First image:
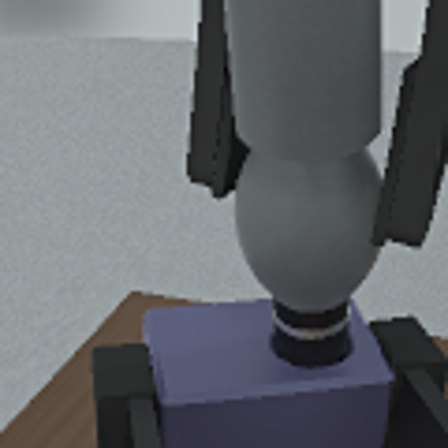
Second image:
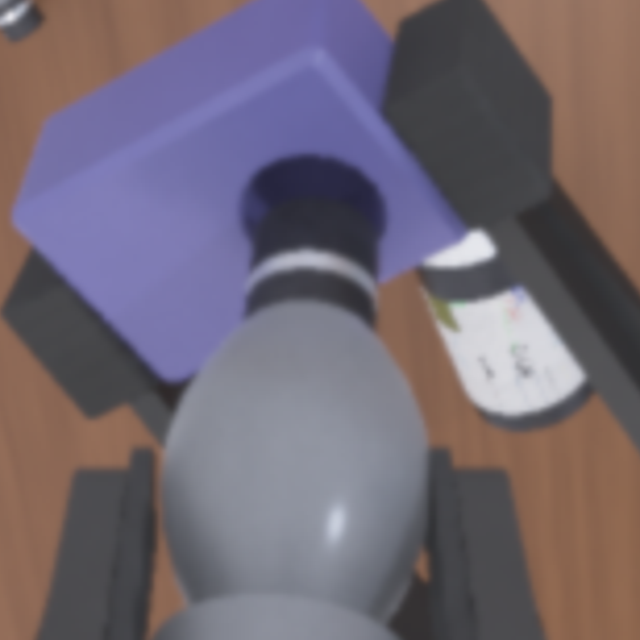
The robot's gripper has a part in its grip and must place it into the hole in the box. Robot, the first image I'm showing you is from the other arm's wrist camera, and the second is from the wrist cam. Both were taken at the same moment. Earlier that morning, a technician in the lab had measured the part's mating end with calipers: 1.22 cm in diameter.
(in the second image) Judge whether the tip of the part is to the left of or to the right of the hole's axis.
right
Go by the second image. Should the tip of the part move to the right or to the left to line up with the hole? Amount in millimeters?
left, 1 mm
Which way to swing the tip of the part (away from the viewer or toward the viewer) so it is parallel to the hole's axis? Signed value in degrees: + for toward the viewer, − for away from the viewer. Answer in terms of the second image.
-9.7
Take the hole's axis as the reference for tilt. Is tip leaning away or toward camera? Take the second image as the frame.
toward
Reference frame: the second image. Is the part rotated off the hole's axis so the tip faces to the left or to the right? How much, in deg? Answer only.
left, 0.8°
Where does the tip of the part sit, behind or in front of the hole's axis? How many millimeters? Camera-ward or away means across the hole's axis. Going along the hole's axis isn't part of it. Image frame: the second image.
behind, 2 mm
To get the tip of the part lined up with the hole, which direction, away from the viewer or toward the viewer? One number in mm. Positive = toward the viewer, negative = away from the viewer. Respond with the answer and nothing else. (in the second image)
2
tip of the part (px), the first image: [311, 343]
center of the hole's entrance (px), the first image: [311, 341]
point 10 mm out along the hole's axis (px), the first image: [316, 289]
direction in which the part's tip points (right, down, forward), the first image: [0.17, 0.82, 0.55]
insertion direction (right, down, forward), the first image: [0.08, 0.90, 0.43]
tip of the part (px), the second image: [317, 237]
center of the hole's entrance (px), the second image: [312, 214]
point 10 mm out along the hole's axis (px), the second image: [304, 285]
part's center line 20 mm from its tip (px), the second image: [301, 419]
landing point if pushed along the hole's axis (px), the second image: [317, 230]
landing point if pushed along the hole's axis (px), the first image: [310, 348]
